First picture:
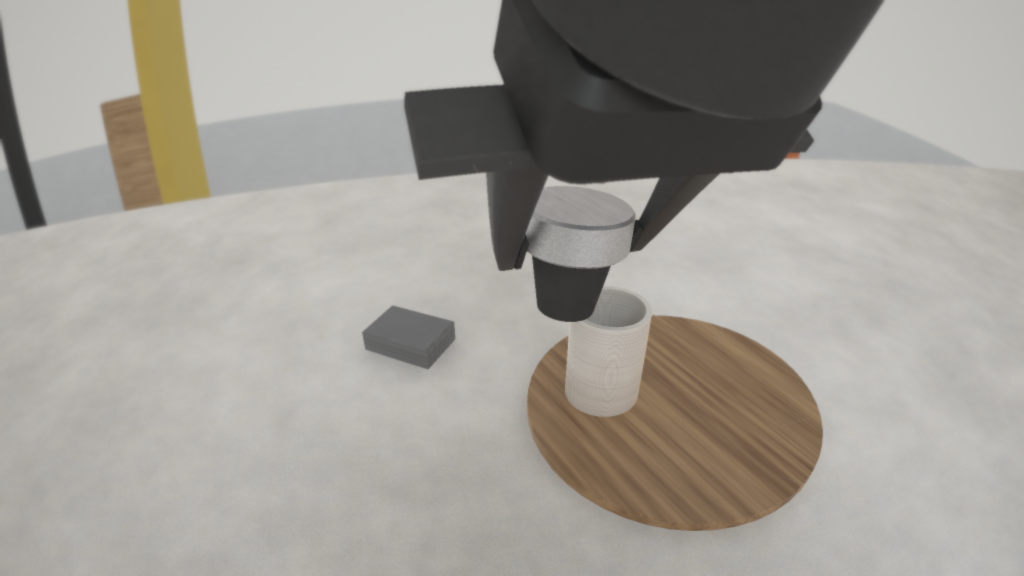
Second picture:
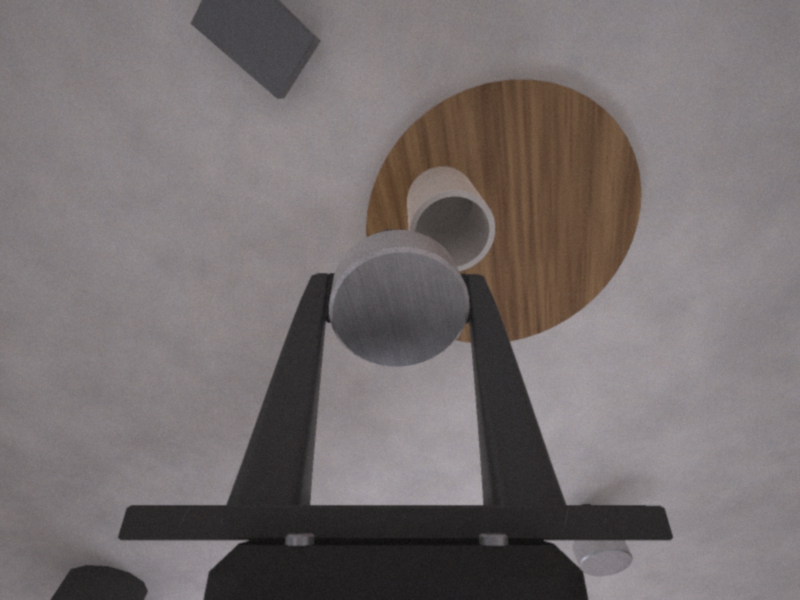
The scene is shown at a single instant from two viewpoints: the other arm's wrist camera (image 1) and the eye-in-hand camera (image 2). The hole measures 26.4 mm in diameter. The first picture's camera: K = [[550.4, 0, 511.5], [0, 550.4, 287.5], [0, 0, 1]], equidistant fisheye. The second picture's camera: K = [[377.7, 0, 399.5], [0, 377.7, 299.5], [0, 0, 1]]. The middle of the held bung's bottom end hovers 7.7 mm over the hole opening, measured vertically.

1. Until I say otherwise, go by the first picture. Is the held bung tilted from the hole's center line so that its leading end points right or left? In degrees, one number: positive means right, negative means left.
-3.7
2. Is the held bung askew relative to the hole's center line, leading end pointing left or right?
left
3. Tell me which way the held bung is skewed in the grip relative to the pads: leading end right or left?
left
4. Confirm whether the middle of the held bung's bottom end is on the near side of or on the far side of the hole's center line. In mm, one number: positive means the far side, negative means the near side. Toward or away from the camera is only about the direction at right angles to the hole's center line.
-14.5
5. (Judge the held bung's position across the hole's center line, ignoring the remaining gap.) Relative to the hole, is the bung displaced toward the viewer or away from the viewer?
Toward the viewer
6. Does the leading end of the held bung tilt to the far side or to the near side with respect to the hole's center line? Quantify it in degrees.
1.8° to the near side
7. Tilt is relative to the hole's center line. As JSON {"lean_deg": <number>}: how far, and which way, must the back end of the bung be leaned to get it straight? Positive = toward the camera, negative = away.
{"lean_deg": 1.8}
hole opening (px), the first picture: [611, 307]
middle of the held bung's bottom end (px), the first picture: [565, 306]
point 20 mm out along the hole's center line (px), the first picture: [616, 259]
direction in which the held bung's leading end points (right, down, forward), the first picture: [-0.07, 0.87, 0.49]
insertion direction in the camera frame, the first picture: [0.00, 0.86, 0.51]
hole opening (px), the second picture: [452, 233]
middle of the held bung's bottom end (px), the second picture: [392, 256]
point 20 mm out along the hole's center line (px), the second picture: [460, 256]
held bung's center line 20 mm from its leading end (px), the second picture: [395, 283]
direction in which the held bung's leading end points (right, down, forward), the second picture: [-0.07, -0.50, 0.86]
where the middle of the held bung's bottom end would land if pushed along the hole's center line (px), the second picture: [392, 248]
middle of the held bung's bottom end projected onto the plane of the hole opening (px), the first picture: [564, 325]
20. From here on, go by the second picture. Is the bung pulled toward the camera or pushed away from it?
pushed
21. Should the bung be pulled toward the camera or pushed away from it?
pulled
